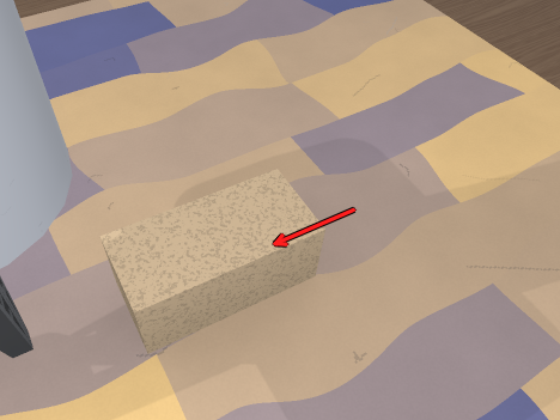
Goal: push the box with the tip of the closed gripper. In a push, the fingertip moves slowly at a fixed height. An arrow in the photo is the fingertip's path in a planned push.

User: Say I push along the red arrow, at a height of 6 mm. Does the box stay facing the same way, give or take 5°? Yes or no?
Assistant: Yes

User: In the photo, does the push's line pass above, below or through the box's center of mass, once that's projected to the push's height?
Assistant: Through it

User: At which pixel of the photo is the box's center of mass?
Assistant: [215, 257]
